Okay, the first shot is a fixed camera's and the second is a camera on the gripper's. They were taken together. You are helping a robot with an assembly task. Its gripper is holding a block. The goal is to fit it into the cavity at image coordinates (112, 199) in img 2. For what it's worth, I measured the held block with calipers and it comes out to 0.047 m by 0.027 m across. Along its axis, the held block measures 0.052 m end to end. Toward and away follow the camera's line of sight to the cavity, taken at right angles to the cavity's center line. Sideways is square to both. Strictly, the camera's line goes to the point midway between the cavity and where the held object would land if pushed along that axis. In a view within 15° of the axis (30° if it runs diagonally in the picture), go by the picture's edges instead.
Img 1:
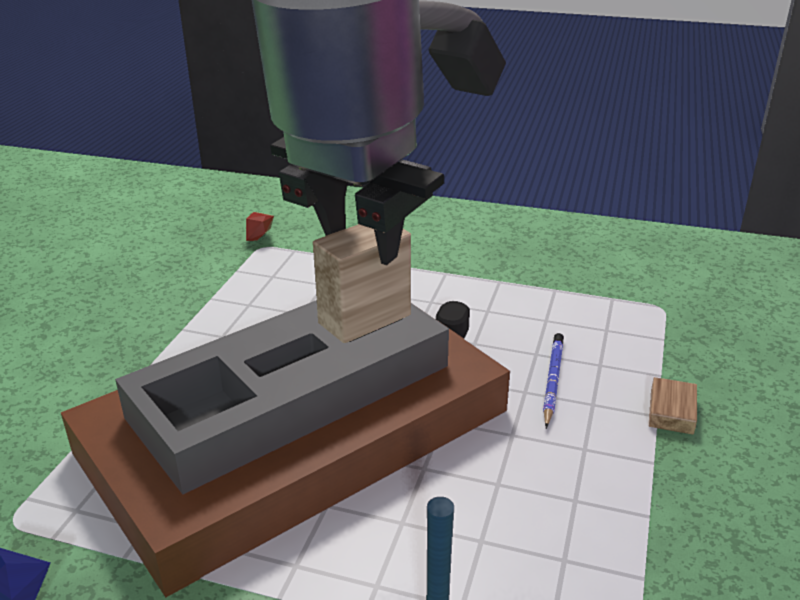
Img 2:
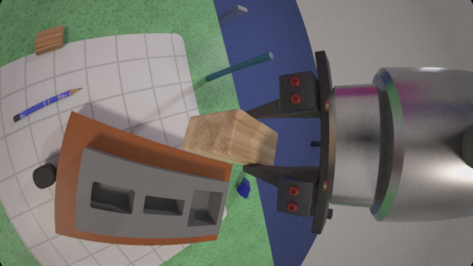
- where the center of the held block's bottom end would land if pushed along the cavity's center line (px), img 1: (367, 412)
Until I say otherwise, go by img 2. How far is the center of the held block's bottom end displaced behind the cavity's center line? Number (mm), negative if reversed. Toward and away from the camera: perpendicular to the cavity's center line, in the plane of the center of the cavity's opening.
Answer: 26.5
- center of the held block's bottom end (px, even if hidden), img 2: (208, 140)
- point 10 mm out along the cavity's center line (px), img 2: (113, 202)
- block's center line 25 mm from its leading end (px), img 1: (363, 280)
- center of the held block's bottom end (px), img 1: (364, 318)
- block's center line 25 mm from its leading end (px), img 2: (228, 141)
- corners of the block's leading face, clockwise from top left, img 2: (190, 117), (229, 134), (223, 160), (181, 148)
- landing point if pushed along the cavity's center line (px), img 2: (173, 139)
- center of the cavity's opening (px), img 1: (364, 321)
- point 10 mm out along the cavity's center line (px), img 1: (364, 309)
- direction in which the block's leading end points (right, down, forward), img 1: [0.01, 0.84, 0.54]
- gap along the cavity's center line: 68.3 mm
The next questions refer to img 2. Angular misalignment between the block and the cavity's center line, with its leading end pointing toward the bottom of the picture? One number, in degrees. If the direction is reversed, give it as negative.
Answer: 0
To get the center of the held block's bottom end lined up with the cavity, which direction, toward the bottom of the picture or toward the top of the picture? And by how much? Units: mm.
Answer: down, 95.9 mm
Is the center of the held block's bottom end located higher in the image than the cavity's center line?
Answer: yes
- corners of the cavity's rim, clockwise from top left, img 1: (324, 324), (380, 301), (405, 318), (348, 343)
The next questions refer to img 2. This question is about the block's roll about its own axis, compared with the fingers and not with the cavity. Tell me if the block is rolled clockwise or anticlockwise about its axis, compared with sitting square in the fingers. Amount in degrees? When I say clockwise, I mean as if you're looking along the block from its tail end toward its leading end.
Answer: clockwise, 17 degrees
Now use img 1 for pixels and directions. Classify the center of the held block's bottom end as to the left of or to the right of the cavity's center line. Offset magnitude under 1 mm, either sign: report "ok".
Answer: ok
